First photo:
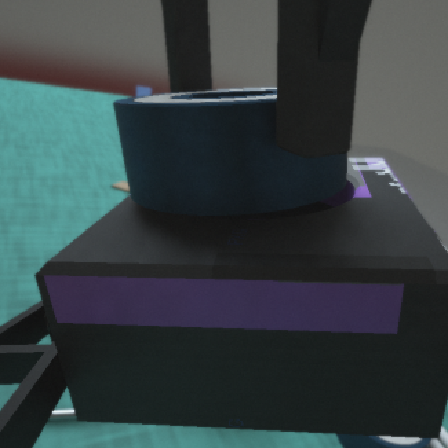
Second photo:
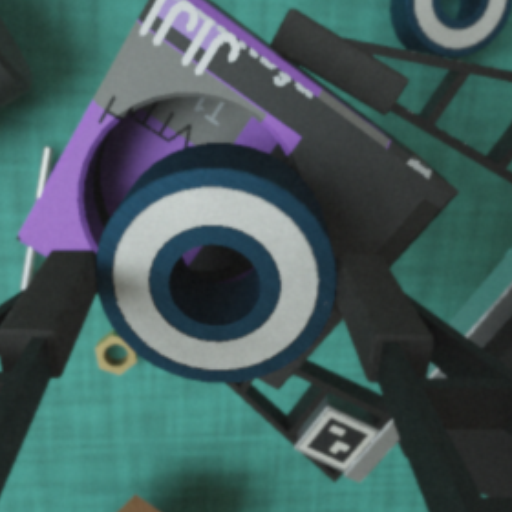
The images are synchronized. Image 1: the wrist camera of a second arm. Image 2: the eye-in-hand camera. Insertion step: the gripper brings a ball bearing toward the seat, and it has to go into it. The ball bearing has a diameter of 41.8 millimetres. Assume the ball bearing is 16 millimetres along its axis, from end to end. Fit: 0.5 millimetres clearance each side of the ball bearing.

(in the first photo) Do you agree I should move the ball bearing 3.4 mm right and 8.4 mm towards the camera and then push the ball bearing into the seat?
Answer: Not yet. That move goes the wrong way. Move the ball bearing 3.4 mm right and 8.4 mm away from the camera. Then push it straight in.
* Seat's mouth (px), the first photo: [256, 183]
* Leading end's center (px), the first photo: [239, 181]
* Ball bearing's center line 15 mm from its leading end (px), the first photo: [233, 101]
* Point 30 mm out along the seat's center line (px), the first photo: [251, 27]
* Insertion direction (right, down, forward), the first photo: [0.01, 0.90, 0.44]
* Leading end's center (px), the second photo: [220, 247]
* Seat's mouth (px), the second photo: [190, 209]
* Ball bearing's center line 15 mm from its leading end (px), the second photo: [214, 283]
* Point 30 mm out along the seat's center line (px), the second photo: [175, 278]
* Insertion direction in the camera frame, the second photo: [0.03, -0.44, 0.90]
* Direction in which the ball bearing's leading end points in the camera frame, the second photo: [0.07, -0.45, 0.89]
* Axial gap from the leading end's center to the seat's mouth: 2.8 mm
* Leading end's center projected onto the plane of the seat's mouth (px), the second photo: [221, 242]
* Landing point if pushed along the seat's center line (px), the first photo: [240, 195]
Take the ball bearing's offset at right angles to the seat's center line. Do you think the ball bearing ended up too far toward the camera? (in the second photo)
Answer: No
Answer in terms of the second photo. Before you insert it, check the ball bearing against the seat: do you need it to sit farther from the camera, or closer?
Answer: Closer
